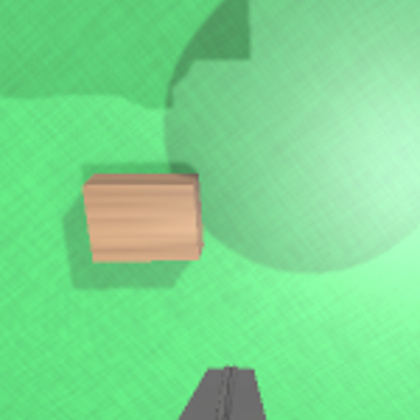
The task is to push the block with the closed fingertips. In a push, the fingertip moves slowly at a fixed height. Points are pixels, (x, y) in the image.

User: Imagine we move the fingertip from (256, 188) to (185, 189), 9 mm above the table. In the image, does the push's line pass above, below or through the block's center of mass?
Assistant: Above it

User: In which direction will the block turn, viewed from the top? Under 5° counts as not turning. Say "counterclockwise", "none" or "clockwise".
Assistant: counterclockwise
